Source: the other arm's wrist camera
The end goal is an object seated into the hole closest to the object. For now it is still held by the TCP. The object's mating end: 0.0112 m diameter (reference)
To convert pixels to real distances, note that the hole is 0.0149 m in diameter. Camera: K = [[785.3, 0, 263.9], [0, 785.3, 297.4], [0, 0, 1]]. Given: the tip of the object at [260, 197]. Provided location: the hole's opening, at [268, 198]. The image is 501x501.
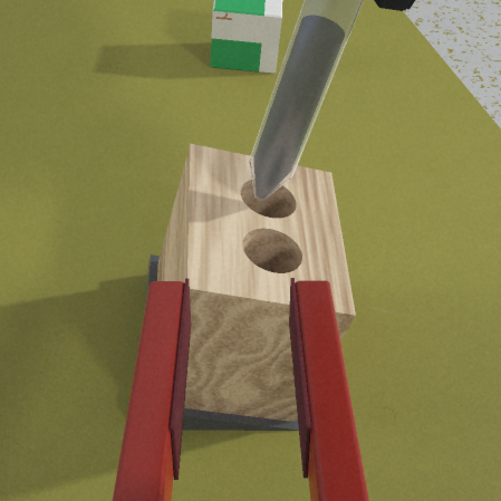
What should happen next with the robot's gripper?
Shift the object 2.0 mm right and 4.4 mm away from the camera. Then push it straight in.

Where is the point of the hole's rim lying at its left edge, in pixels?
[241, 187]

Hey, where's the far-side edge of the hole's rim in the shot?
[274, 181]

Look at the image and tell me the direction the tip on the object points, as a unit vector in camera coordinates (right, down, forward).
[-0.28, 0.66, 0.70]

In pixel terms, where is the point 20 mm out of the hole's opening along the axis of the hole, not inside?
[292, 135]

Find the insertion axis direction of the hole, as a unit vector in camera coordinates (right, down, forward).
[-0.28, 0.66, 0.70]

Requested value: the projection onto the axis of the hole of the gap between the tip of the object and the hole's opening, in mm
2.6

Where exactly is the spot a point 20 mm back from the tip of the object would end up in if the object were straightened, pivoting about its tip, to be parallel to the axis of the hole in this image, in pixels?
[284, 132]

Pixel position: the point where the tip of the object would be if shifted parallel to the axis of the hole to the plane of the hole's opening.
[257, 205]
